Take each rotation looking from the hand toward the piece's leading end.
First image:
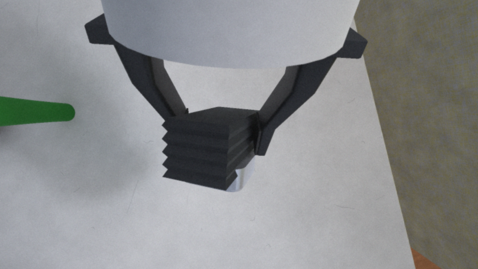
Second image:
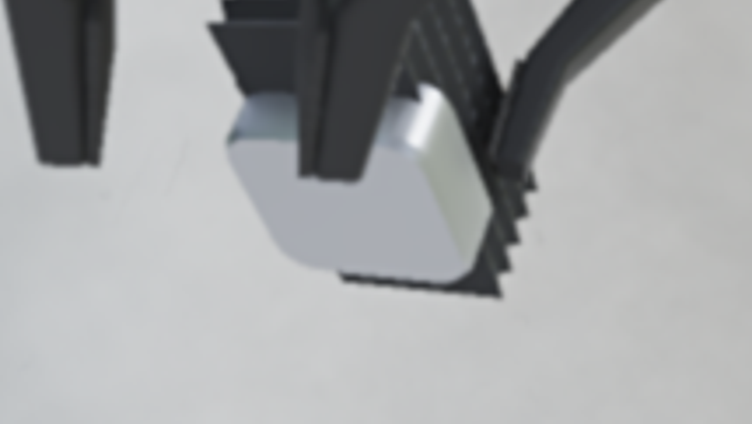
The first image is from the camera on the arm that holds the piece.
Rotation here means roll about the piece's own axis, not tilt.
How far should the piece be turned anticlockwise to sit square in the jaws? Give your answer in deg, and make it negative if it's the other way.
20

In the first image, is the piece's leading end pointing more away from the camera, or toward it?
away
